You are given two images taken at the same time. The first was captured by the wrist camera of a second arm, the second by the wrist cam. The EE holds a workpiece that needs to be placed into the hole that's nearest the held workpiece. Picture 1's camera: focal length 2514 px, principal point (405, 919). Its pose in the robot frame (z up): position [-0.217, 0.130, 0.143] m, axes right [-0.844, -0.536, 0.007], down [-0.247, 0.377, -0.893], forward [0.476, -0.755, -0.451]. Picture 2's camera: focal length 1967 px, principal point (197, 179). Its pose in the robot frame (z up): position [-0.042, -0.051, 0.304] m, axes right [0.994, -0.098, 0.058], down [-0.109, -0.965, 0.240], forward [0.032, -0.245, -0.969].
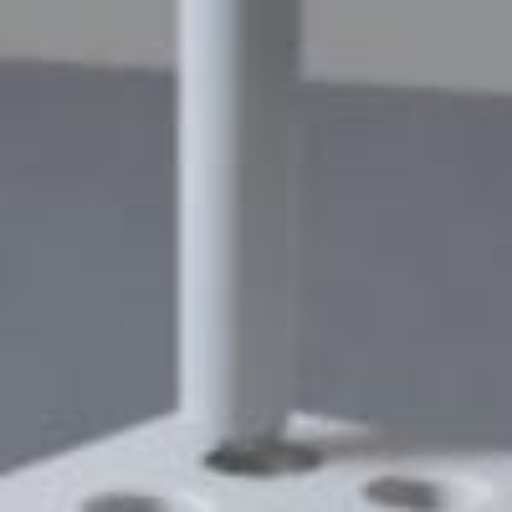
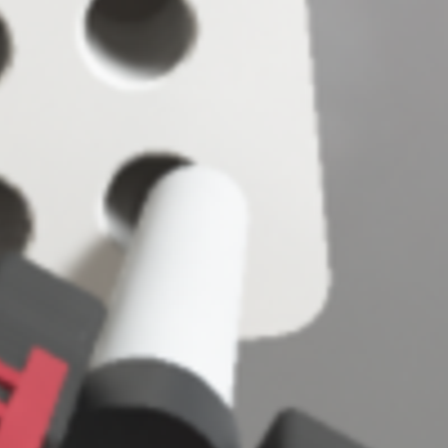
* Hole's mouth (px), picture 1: (264, 459)
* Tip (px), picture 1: (235, 426)
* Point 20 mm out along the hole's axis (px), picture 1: (261, 297)
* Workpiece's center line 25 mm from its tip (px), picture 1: (239, 228)
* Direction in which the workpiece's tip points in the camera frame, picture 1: [-0.05, 0.84, 0.54]
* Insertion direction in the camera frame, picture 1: [-0.01, 0.89, 0.45]
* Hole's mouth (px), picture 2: (156, 207)
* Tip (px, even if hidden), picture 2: (196, 216)
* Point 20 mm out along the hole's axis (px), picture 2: (162, 249)
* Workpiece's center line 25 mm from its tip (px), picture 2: (186, 259)
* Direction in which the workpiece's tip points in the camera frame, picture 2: [0.05, -0.18, 0.98]
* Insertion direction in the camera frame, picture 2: [-0.06, -0.24, 0.97]
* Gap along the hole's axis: 3.2 mm
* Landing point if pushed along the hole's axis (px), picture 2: (194, 210)
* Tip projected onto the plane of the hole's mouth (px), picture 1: (236, 451)
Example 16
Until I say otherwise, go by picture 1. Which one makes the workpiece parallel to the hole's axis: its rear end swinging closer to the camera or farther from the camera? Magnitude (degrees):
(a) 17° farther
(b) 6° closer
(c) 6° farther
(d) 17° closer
c
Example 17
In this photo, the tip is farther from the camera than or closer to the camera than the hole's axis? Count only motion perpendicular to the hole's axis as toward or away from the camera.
Farther
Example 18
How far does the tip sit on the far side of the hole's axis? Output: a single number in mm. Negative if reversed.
3.7
